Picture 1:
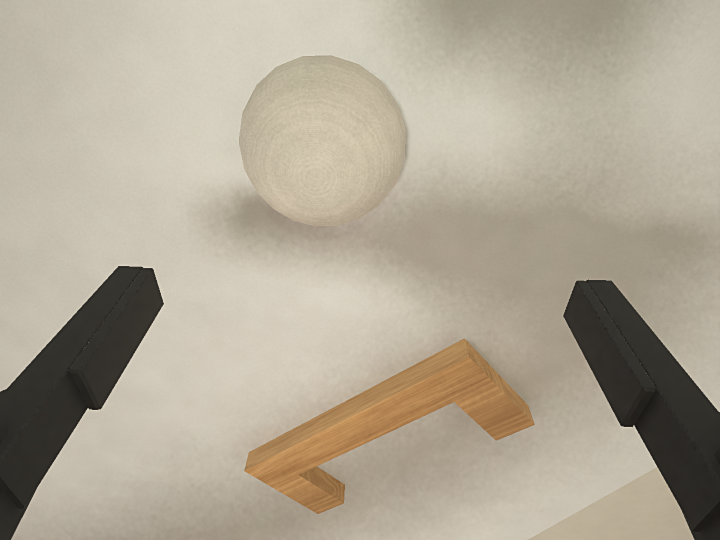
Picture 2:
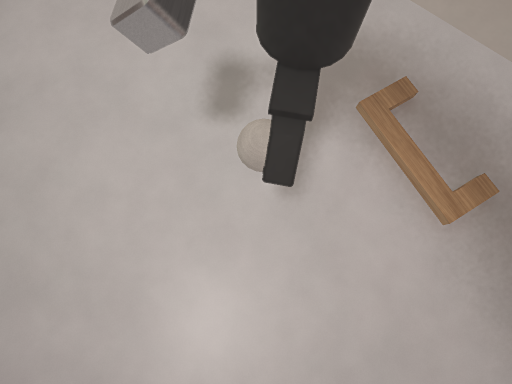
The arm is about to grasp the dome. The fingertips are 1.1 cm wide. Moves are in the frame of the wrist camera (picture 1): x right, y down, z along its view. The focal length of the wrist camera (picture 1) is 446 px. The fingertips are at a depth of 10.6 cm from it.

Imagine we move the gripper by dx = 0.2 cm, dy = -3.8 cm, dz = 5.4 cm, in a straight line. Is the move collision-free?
No

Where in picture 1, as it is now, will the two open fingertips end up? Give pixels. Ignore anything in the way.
[231, 173] and [502, 181]

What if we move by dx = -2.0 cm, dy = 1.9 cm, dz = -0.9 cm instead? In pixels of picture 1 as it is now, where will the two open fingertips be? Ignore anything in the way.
[46, 376] and [494, 390]

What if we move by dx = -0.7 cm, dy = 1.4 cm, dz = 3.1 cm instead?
[180, 327] and [496, 336]

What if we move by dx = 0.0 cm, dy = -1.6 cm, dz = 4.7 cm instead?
[221, 235] and [503, 243]

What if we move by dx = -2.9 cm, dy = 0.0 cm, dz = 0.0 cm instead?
[37, 283] and [445, 295]

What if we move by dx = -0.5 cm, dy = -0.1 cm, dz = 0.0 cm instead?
[137, 281] and [546, 293]

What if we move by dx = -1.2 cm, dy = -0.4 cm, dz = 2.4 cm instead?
[153, 268] and [486, 278]

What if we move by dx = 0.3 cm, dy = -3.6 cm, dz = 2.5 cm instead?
[207, 158] and [538, 167]

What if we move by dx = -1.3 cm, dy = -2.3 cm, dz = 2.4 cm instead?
[150, 203] and [483, 213]
